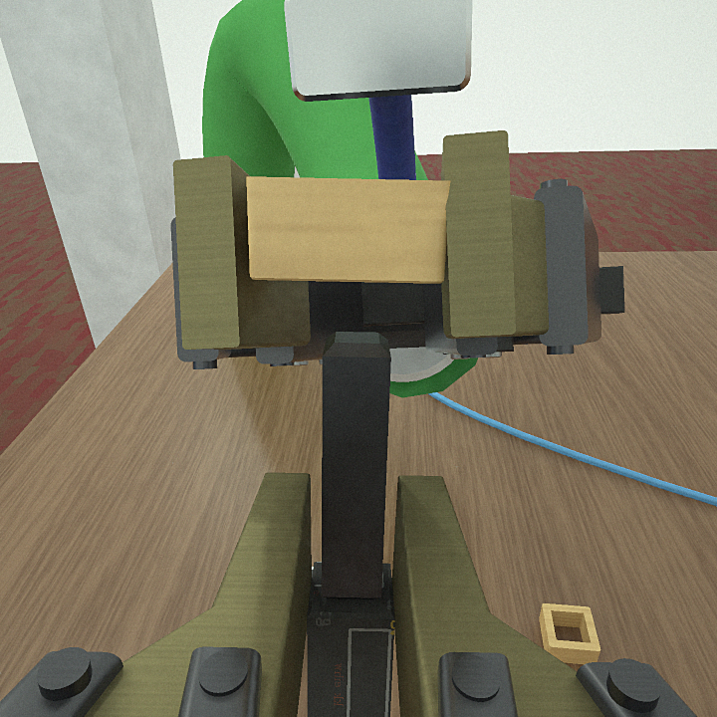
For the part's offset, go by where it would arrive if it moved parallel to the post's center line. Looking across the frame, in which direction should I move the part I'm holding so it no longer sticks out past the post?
To the right.
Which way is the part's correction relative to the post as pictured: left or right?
Right
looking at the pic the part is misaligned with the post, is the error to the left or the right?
to the left
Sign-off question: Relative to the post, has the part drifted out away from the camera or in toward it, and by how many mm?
In toward the camera, 2.0 mm
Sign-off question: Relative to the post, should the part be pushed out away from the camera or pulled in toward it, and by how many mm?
Out away from the camera, 2.0 mm
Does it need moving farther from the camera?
Yes.
